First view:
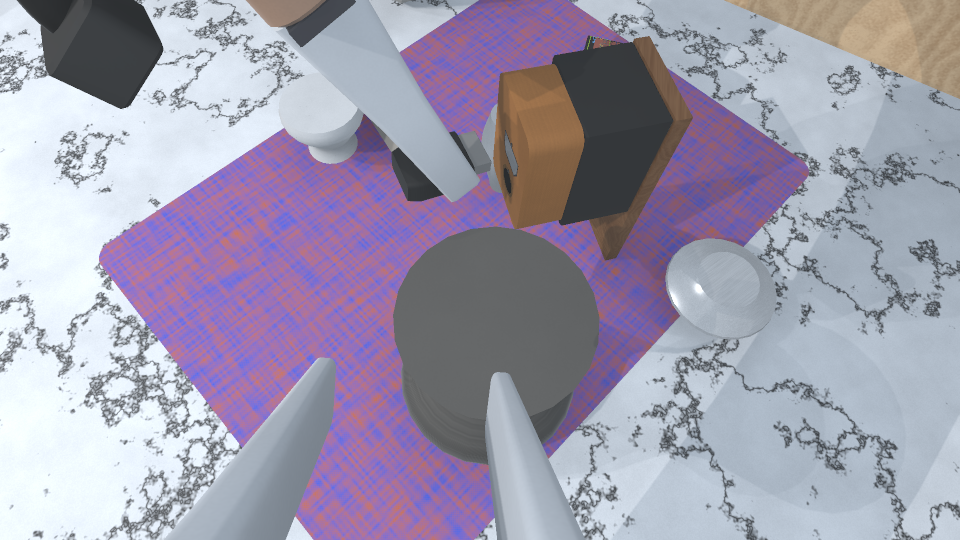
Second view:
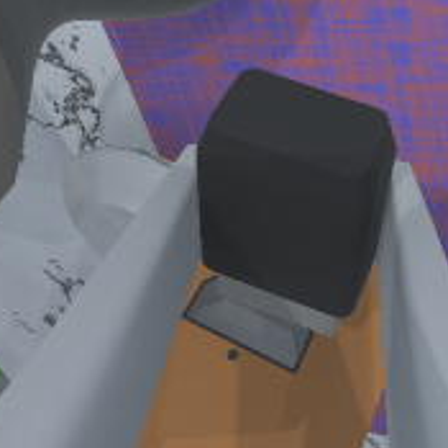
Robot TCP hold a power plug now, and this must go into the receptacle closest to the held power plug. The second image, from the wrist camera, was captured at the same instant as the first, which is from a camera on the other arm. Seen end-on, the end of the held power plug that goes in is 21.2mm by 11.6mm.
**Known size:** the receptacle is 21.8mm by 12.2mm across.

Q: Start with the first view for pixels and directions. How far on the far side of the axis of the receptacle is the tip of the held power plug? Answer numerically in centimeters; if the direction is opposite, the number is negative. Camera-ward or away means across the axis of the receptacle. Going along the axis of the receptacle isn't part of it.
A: 0.2
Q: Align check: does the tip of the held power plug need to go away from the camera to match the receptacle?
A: No
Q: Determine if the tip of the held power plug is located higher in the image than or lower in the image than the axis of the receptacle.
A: Higher
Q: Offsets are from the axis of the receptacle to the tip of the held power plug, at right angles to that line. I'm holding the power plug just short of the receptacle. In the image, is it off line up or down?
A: up
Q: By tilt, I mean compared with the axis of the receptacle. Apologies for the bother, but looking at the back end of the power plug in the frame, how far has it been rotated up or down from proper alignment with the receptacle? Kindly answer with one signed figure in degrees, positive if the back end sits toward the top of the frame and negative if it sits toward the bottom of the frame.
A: -4°
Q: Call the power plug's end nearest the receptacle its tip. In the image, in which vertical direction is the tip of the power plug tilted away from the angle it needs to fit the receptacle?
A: Up
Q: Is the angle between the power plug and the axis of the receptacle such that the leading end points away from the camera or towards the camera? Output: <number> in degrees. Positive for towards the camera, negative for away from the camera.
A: -9
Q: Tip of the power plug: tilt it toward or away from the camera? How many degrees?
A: Toward, 9°
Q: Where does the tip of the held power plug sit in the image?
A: (482, 153)
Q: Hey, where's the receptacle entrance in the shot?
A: (510, 155)
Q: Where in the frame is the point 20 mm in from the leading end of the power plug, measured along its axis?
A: (445, 163)
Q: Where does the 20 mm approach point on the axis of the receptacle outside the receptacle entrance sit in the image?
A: (472, 163)
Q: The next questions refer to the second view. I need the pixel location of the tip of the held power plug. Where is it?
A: (287, 287)
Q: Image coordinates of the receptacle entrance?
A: (254, 314)
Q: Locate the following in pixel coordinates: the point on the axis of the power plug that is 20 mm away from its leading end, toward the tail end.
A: (292, 220)
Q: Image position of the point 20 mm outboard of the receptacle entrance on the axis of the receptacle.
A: (276, 254)
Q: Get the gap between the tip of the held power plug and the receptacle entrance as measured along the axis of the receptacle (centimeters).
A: 1.4
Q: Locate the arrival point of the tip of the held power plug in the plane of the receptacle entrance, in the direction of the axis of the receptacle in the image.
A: (271, 328)
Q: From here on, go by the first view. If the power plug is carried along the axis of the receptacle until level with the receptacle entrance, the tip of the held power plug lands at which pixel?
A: (508, 148)
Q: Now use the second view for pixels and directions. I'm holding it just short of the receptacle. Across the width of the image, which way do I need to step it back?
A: To the left.
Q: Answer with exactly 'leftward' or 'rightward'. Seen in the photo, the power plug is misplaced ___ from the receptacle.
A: rightward
